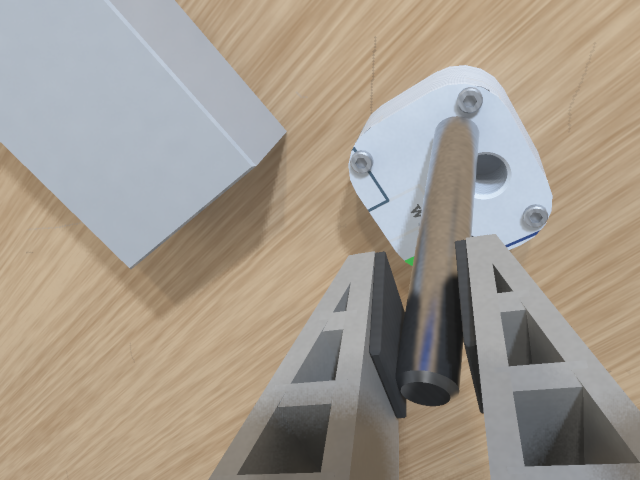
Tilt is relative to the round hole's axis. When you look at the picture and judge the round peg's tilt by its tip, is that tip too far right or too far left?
The tip is too far right.
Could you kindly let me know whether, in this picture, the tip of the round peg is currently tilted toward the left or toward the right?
The tip is tilted toward the right.
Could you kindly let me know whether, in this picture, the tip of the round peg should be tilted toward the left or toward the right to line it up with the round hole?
The tip should be tilted toward the left.
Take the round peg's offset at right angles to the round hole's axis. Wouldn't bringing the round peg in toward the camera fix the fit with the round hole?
No
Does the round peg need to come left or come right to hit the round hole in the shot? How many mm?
Right, 5 mm
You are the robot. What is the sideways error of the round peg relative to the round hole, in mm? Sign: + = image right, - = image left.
-5 mm
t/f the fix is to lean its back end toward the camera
true
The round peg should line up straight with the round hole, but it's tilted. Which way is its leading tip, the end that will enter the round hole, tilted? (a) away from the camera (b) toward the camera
b
